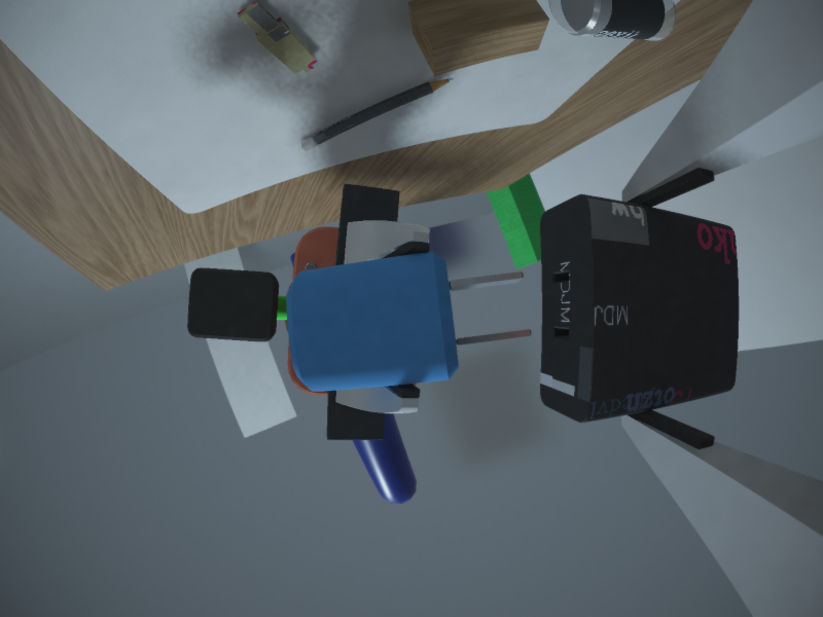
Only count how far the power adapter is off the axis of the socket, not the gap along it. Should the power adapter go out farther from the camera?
No
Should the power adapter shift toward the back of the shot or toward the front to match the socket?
Toward the front
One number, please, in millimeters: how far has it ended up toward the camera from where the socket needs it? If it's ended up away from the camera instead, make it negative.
-2.3 mm
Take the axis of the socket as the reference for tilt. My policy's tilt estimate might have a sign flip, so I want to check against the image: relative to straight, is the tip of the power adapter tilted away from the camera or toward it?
The tip is tilted toward the camera.
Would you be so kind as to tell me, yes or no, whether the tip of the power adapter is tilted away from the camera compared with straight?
No
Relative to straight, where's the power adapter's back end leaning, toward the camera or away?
It's leaning away from the camera.
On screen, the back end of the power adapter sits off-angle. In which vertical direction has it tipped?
Down
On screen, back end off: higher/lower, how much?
Lower, 7°
